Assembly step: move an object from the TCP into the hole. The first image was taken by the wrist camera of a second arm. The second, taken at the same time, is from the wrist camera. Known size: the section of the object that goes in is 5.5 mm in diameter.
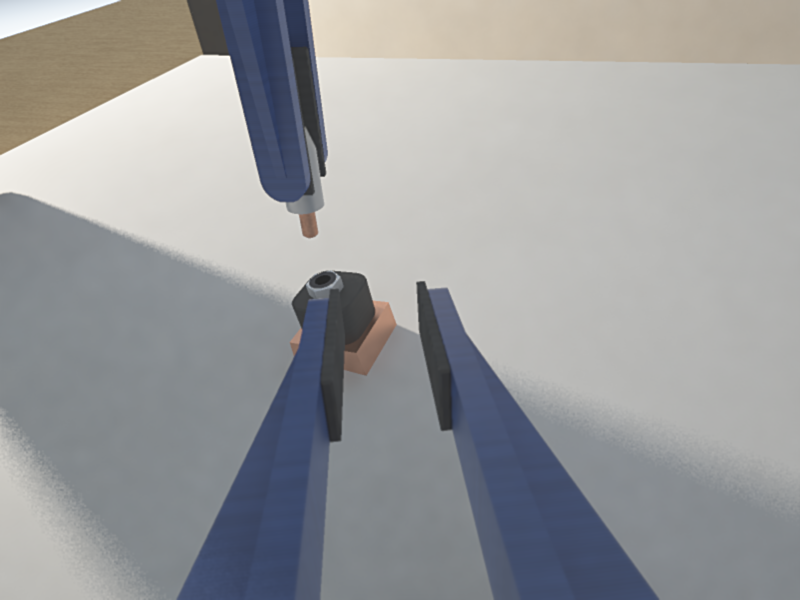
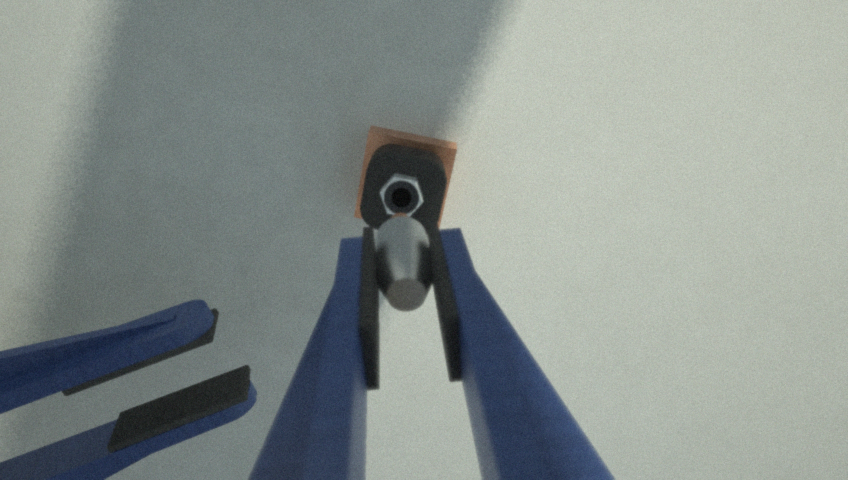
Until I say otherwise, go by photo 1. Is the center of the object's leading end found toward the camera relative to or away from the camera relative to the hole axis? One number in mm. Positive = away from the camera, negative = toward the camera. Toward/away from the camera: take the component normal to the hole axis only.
-0.5
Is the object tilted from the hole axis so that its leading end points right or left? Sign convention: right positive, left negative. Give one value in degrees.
-8.1
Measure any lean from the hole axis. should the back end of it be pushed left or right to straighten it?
left
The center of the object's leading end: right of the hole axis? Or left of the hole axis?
right
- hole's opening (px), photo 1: (322,279)
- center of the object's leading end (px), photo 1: (310,235)
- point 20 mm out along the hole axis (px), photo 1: (306,232)
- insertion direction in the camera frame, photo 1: [0.19, 0.78, 0.60]
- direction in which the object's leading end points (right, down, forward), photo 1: [0.06, 0.82, 0.58]
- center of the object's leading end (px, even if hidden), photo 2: (399,221)
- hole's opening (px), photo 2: (401,197)
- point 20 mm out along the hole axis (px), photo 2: (399,217)
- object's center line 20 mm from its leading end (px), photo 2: (403,256)
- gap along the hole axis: 18.7 mm
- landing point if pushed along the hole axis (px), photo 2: (401,202)
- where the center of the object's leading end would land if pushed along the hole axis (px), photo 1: (326,279)
